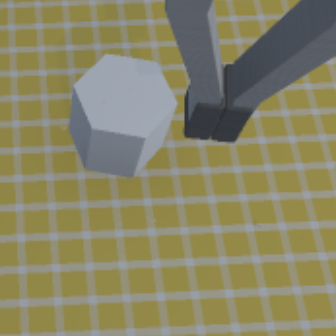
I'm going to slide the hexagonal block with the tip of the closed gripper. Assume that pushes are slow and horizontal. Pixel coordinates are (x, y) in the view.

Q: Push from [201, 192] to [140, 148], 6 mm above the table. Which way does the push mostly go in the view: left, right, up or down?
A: left

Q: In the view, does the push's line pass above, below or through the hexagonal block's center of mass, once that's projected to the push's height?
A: Through it

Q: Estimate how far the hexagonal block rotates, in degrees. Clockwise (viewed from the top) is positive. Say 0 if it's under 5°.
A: 0
